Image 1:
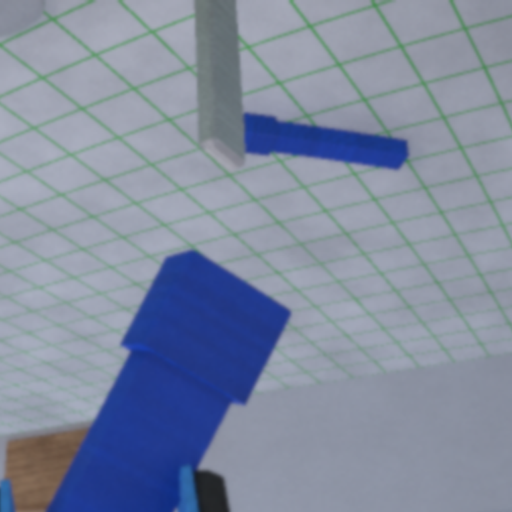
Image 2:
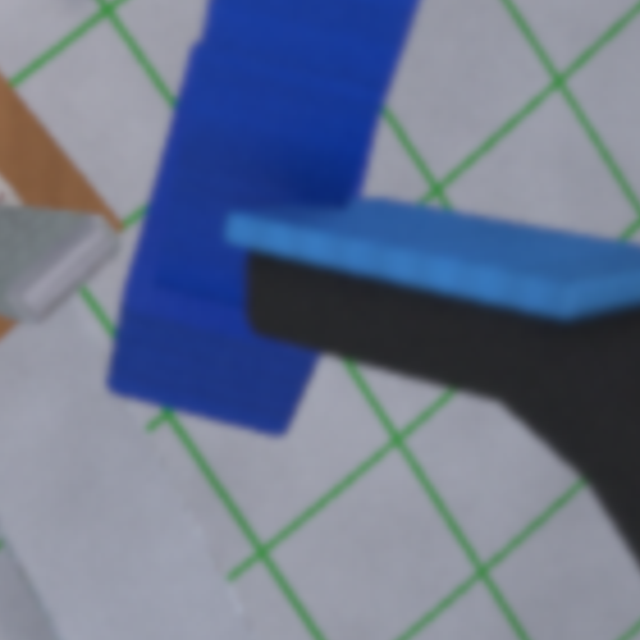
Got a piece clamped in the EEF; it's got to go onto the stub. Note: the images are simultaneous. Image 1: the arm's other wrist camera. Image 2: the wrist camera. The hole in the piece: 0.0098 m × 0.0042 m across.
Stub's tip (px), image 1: [222, 159]
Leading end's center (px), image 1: [228, 282]
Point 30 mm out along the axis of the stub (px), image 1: [225, 333]
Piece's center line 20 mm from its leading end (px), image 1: [165, 404]
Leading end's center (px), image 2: [229, 289]
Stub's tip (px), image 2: [67, 270]
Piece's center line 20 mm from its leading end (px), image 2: [267, 155]
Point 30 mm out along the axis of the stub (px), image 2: [201, 298]
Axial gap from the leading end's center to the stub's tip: 23.8 mm
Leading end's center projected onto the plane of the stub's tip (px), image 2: [121, 268]
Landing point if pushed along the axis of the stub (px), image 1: [225, 145]

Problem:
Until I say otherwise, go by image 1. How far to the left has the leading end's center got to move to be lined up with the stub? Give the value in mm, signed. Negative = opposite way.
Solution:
0.5

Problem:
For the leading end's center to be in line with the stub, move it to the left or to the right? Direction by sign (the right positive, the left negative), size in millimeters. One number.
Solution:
-0.5

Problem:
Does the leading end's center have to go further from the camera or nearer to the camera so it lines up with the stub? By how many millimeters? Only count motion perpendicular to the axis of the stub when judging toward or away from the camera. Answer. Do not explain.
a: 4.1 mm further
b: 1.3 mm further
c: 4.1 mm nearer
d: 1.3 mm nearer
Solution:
a

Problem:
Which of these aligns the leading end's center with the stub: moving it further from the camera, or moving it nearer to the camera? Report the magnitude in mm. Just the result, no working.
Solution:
4.1 mm further

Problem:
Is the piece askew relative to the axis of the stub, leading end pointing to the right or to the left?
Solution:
Right

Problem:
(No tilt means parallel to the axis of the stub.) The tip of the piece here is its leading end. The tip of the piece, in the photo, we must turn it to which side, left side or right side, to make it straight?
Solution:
left

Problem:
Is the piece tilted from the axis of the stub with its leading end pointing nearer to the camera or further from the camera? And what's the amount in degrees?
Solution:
10° nearer

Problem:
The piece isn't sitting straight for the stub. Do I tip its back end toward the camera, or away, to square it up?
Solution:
Toward

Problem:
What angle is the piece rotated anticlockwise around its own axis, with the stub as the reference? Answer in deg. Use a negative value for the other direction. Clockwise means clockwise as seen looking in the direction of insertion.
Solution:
31

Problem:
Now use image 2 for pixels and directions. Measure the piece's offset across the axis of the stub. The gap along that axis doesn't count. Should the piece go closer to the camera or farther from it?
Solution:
Closer

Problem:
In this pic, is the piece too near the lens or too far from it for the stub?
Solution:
Too far
